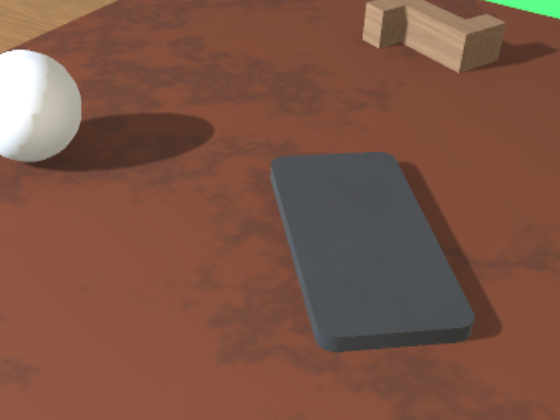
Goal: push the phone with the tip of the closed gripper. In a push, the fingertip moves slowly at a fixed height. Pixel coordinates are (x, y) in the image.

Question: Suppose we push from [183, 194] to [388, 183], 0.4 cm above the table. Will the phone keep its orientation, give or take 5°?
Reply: No
